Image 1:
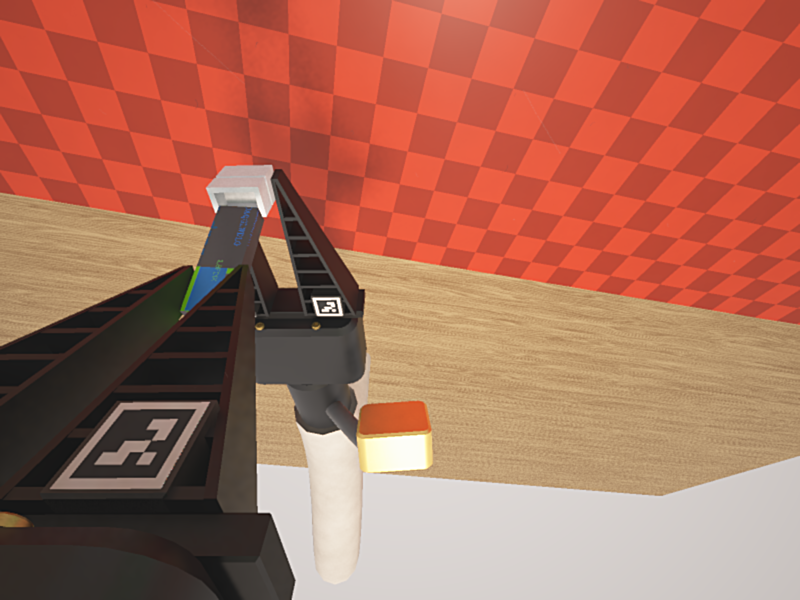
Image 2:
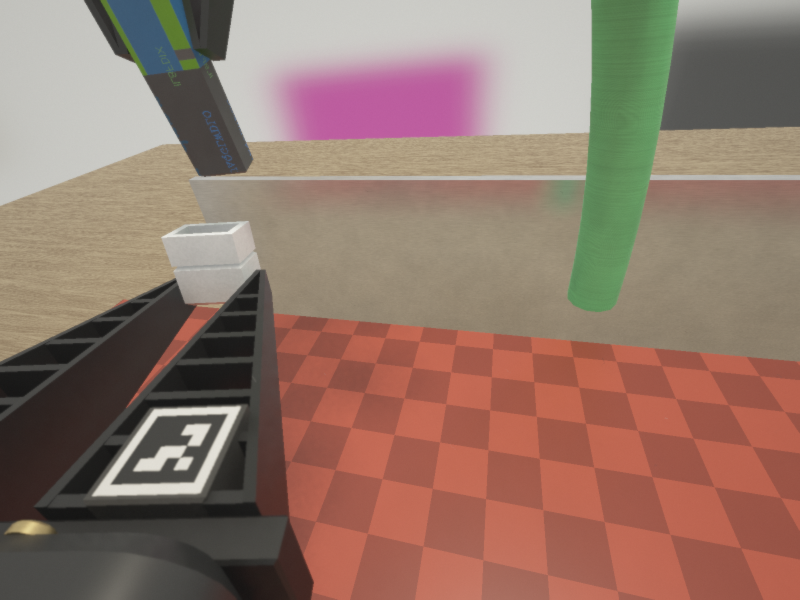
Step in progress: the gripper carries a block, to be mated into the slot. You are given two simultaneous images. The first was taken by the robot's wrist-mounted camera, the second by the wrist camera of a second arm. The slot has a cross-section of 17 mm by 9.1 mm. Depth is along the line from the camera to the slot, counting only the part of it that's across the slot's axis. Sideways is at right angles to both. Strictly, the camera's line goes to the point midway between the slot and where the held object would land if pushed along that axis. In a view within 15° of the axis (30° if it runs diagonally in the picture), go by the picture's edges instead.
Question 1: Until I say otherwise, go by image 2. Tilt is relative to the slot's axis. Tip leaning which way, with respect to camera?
Away from the camera.
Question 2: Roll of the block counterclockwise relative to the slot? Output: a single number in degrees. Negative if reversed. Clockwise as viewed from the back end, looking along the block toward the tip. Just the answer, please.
-2
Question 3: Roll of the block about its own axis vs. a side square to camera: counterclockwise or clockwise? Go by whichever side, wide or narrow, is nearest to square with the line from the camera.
Clockwise
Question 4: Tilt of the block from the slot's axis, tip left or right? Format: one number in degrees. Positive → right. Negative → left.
12
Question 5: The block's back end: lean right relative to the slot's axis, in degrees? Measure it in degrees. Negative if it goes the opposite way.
-12
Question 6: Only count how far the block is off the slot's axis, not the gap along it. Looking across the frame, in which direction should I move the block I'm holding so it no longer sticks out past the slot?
To the left.
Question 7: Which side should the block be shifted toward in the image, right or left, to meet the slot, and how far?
Left, 10.3 mm
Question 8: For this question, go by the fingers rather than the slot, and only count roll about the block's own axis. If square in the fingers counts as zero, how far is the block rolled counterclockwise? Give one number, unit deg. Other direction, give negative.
-2
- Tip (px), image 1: (242, 211)
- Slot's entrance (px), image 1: (237, 202)
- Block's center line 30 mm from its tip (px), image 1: (220, 278)
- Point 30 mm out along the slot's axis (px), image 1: (210, 241)
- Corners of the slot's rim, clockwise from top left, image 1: (213, 192), (254, 192), (259, 211), (220, 212)
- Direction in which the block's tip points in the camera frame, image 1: [0.06, -0.88, 0.47]
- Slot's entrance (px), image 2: (207, 228)
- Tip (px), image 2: (228, 170)
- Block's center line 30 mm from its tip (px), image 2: (172, 57)
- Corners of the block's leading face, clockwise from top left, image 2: (210, 168), (250, 164), (245, 172), (204, 176)
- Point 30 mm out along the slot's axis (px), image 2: (175, 123)
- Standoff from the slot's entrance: 16.3 mm
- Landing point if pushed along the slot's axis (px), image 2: (241, 223)
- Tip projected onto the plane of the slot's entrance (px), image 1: (255, 191)
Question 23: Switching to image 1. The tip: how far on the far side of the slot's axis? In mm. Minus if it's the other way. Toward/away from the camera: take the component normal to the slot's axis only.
-9.7
